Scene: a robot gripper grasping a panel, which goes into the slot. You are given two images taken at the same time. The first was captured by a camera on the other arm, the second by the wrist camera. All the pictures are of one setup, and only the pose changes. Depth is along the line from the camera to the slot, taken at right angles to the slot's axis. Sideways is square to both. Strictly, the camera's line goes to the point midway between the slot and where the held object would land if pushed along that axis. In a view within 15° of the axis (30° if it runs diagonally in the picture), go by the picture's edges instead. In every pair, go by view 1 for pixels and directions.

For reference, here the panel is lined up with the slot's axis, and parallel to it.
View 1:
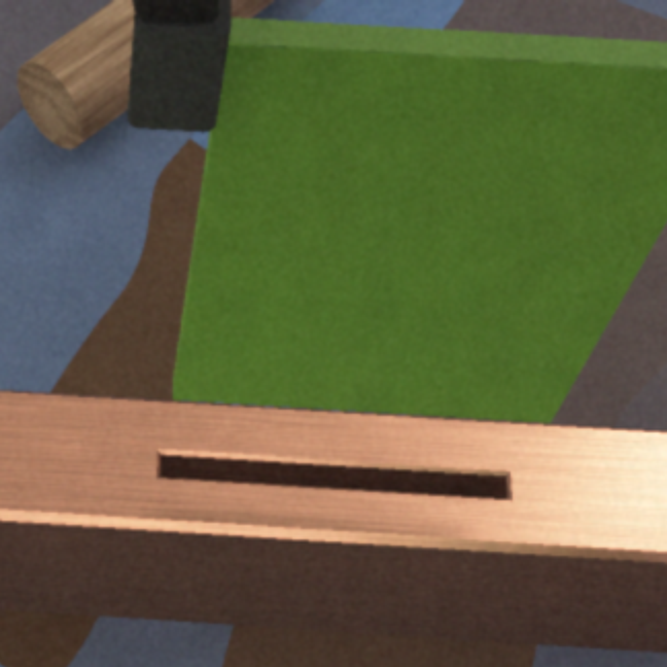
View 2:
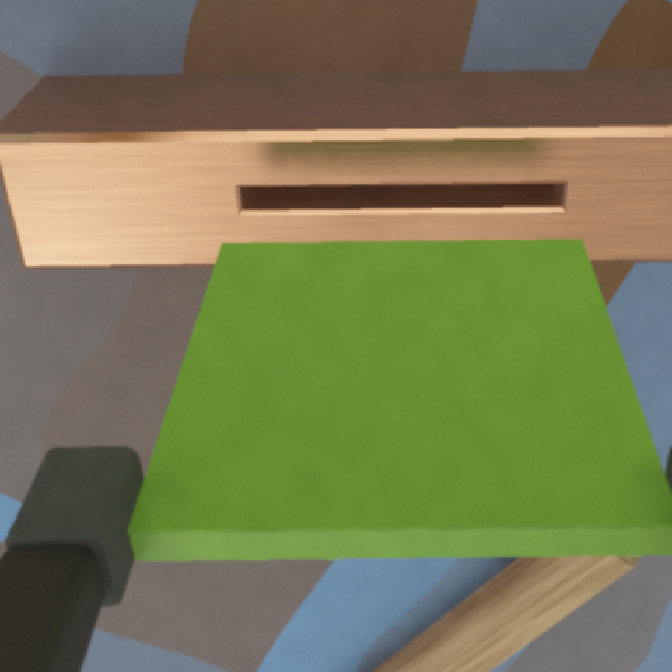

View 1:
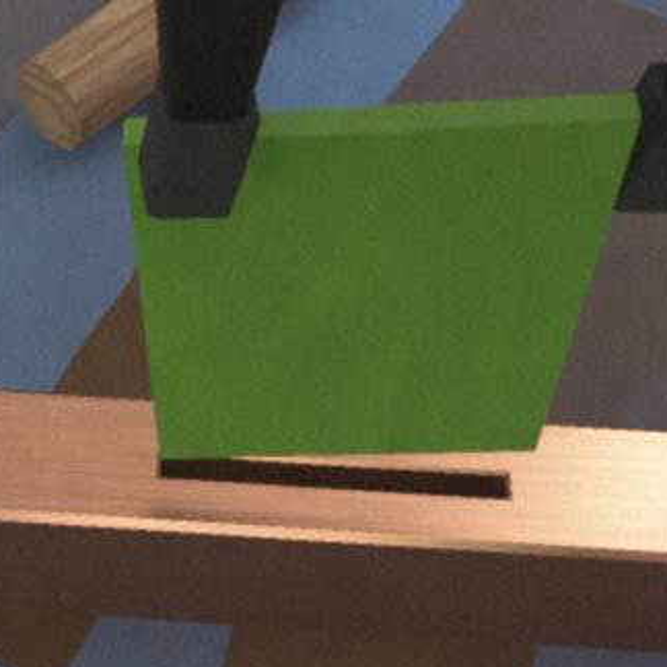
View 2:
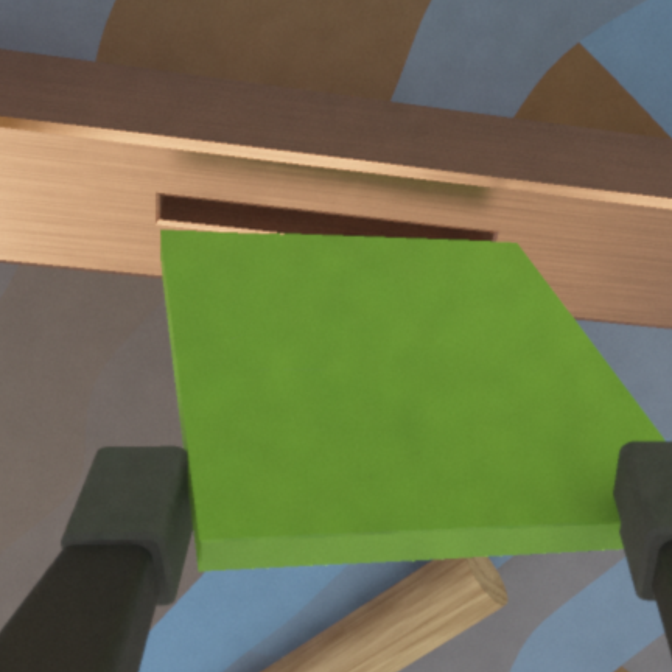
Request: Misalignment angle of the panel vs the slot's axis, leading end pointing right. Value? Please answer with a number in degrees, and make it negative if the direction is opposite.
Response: 7.2

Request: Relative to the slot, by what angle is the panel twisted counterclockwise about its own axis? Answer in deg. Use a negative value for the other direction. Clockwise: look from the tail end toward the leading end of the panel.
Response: 1.0

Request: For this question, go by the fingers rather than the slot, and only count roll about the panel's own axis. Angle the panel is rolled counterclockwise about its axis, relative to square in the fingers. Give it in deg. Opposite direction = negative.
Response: -9.0

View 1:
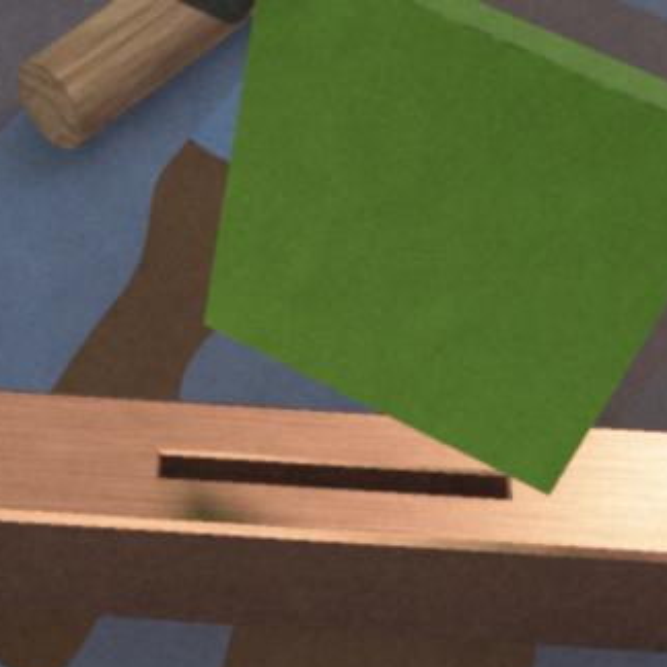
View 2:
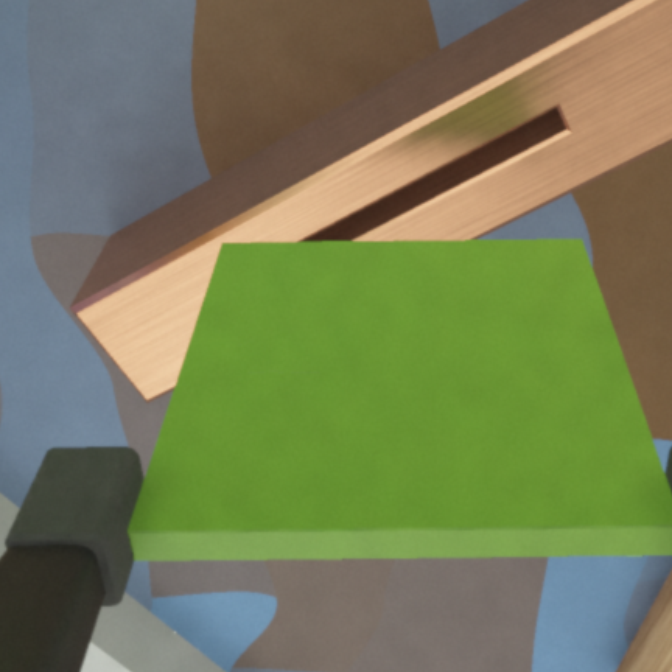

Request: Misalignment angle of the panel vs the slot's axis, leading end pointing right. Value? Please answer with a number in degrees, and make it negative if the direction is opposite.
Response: 0.3

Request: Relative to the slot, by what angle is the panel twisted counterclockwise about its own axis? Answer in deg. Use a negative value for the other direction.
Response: -27.9

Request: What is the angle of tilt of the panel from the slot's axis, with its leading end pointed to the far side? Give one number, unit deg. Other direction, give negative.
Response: -0.2

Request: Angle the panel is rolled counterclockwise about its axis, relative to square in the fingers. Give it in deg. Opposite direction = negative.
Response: 0.0
